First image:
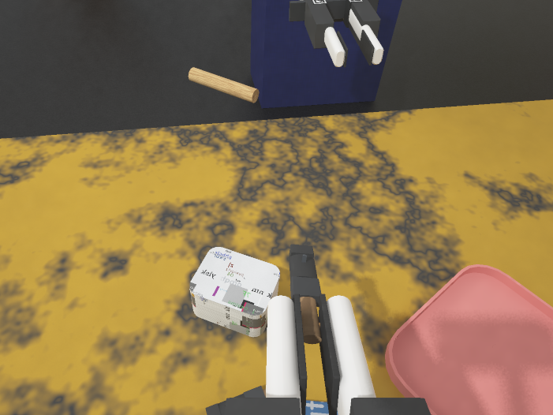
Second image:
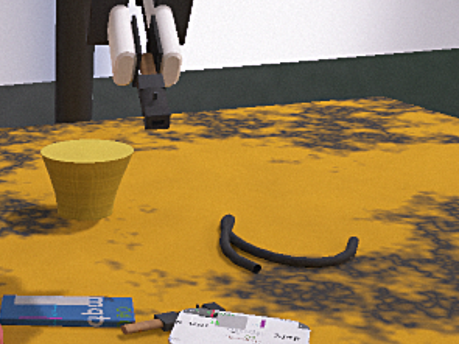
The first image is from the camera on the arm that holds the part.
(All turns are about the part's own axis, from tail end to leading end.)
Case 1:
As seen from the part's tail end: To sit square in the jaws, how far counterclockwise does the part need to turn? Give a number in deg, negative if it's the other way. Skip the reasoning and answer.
6
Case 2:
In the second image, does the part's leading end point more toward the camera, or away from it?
toward
